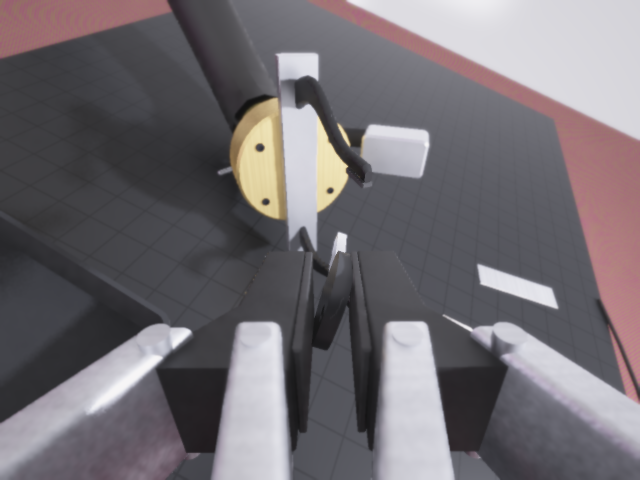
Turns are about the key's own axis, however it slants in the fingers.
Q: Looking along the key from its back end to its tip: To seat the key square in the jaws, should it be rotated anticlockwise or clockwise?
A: Anticlockwise
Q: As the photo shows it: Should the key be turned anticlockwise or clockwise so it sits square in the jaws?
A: Anticlockwise
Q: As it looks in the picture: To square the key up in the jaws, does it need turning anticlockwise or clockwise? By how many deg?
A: 18° anticlockwise
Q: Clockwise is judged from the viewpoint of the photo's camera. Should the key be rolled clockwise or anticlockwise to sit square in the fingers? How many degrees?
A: 18° anticlockwise
